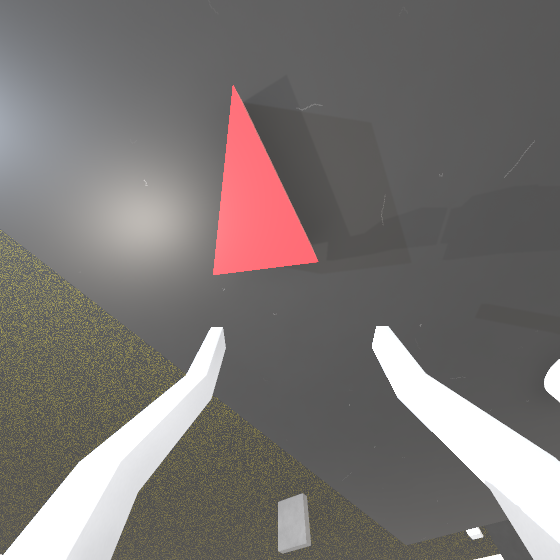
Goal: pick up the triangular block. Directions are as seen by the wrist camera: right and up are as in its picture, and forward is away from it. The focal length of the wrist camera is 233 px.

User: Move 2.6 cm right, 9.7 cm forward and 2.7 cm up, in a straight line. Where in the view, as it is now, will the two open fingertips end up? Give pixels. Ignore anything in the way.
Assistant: (278, 281) and (358, 281)

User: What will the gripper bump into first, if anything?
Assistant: The table

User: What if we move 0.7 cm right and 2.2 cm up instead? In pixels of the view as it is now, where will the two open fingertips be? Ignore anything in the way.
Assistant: (238, 293) and (387, 292)

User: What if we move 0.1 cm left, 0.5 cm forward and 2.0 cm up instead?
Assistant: (225, 295) and (368, 294)
